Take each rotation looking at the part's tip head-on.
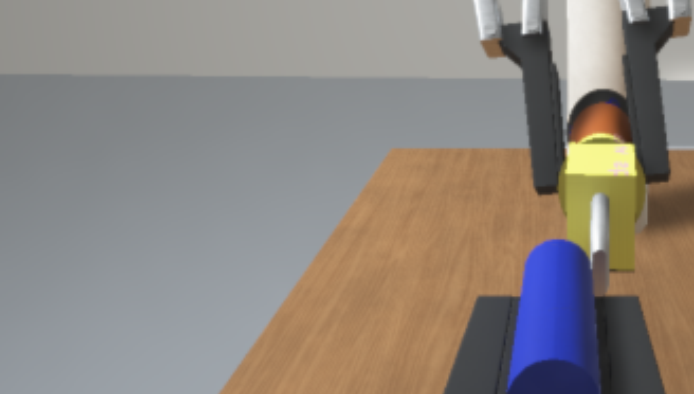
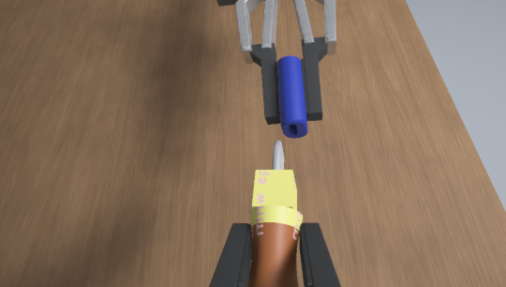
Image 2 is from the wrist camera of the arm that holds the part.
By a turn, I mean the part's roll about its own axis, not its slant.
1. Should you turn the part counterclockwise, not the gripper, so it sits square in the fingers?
yes
